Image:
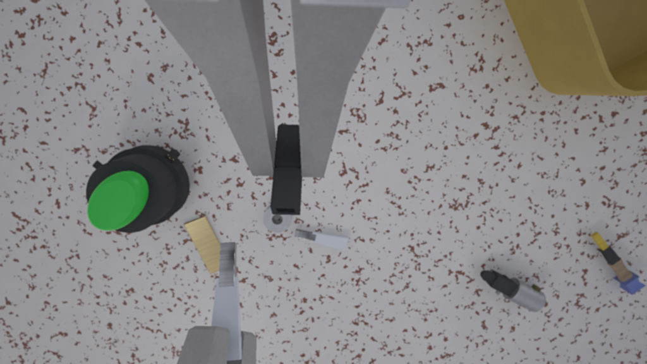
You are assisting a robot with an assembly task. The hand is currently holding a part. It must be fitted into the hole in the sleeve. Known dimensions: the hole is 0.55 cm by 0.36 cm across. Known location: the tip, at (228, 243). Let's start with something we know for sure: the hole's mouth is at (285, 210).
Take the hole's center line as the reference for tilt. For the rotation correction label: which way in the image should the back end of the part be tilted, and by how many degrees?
Left, 6°

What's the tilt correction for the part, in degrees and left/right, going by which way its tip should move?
6° right

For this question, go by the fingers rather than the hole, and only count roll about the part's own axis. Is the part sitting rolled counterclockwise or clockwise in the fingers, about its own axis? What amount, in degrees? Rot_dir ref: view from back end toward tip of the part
Unclear from this view: somewhere between 33° clockwise and 2° clockwise. A closer look or another angle would help.

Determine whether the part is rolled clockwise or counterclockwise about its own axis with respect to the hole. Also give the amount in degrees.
Can't tell exactly from this view: probably between 15° clockwise and 16° counterclockwise. A closer look or another angle would help.

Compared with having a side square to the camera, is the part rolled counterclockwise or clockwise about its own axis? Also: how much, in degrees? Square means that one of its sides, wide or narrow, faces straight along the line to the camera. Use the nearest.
Hard to tell from this view: probably between 8° counterclockwise and 40° counterclockwise. A closer look or another angle would help.

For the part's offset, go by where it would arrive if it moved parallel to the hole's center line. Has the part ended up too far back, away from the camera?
Yes
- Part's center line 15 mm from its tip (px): (227, 287)
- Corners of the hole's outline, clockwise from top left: (276, 208), (294, 208), (295, 213), (277, 212)
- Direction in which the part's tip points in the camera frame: [-0.07, -0.92, 0.39]
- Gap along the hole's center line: 4.6 mm
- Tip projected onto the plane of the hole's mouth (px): (230, 230)
